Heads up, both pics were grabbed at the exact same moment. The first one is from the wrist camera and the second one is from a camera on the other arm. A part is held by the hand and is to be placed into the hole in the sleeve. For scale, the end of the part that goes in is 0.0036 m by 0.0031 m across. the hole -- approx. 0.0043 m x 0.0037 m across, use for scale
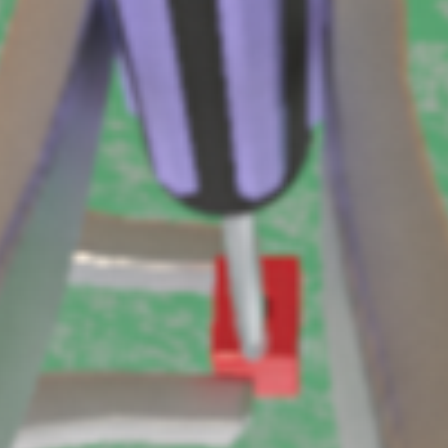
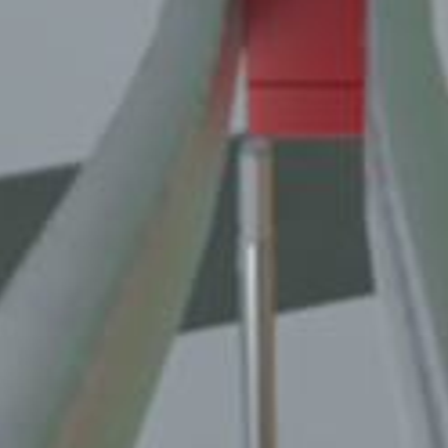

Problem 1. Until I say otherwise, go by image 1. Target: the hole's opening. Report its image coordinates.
(256, 305)
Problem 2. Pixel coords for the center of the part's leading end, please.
(253, 347)
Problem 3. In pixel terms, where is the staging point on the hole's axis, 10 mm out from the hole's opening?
(254, 286)
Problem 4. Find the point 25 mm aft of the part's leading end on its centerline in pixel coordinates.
(247, 297)
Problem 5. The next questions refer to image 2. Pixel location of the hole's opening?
(309, 103)
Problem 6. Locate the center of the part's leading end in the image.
(254, 145)
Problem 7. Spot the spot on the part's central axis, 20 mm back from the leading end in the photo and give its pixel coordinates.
(257, 320)
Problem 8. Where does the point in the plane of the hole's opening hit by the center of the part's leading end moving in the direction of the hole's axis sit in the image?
(254, 102)
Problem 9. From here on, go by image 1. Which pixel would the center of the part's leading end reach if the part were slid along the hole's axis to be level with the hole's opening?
(254, 355)
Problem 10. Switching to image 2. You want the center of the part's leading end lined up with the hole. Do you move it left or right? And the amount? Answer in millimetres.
5.7 mm right
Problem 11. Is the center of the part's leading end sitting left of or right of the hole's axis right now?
left
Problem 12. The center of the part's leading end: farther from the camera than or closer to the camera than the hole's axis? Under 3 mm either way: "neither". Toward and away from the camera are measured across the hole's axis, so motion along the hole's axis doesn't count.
neither
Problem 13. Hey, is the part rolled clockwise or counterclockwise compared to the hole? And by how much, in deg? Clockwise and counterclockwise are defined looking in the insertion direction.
Unclear from this view: somewhere between 13° clockwise and 26° counterclockwise. A closer look or another angle would help.
